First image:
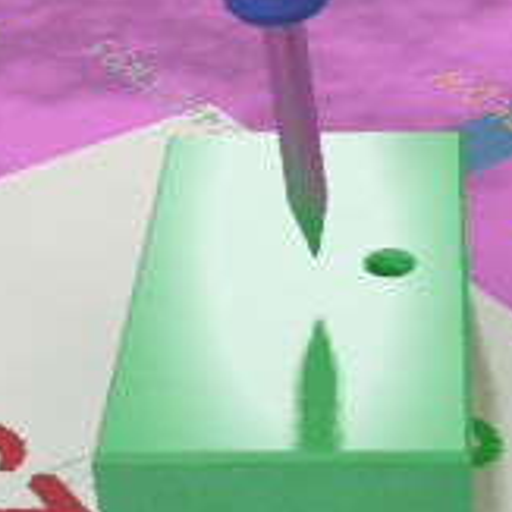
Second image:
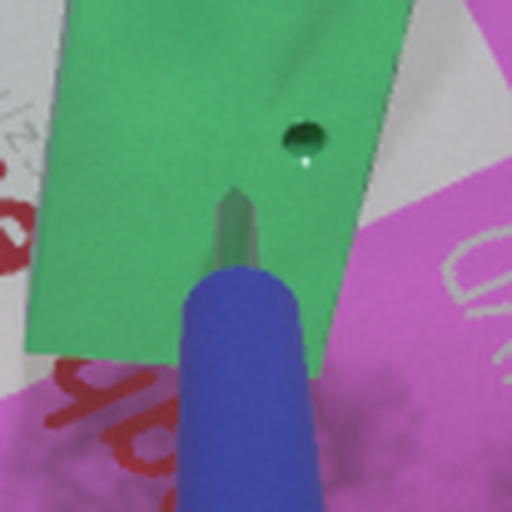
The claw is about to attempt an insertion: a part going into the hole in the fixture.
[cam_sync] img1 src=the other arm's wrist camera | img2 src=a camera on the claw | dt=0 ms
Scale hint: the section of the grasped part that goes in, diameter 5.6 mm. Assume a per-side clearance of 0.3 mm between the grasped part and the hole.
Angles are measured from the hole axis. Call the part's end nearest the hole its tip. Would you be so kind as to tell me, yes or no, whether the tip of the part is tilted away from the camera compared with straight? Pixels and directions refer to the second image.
Yes
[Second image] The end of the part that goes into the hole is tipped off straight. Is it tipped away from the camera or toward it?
away
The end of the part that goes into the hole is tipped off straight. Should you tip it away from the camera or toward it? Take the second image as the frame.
toward
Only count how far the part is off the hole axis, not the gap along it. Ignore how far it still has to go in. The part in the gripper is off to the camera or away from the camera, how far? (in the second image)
Away from the camera, 1.8 mm.
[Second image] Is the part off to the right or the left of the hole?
It's off to the left.
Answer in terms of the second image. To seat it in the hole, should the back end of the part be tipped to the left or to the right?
right
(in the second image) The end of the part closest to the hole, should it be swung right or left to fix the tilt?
It should be swung left.
